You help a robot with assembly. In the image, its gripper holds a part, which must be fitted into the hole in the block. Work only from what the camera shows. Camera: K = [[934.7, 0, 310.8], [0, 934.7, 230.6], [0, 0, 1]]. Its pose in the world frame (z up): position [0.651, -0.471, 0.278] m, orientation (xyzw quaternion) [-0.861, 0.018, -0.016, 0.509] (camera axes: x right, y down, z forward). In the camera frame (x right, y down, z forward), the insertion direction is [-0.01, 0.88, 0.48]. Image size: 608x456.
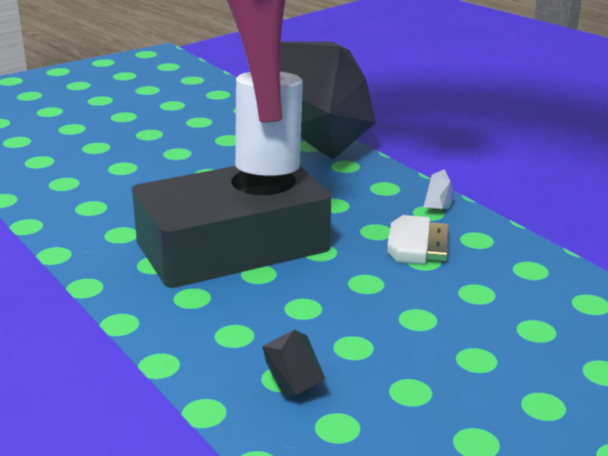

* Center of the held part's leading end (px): (267, 164)
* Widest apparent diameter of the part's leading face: 64 px
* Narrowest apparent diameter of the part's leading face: 20 px
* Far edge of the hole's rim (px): (263, 167)
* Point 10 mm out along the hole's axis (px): (263, 164)
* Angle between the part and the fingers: 8 degrees
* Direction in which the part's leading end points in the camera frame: [-0.04, 0.93, 0.37]
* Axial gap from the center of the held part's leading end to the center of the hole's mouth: 0.96 cm
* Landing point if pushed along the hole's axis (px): (267, 180)
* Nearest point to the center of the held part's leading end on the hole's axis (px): (263, 165)
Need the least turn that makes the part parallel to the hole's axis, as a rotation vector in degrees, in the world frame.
[7, -2, 0]
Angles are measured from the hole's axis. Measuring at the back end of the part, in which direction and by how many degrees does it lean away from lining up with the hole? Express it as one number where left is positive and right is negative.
-2°
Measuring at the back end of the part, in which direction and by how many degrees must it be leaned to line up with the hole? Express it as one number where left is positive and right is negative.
+2°
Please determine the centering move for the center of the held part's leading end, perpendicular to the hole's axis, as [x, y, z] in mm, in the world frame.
[-2.3, -0.1, 0.0]
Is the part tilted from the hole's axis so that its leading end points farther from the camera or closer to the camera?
Closer
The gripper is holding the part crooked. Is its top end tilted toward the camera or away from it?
away
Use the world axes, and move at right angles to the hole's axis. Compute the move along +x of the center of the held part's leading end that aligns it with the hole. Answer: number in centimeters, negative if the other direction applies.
-0.23
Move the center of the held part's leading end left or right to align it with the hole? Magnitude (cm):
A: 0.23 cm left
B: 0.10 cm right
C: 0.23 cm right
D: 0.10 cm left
A
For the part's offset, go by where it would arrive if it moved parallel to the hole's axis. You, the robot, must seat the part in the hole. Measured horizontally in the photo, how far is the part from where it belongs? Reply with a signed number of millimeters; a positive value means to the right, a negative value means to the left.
+2.3 mm
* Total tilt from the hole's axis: 7 degrees
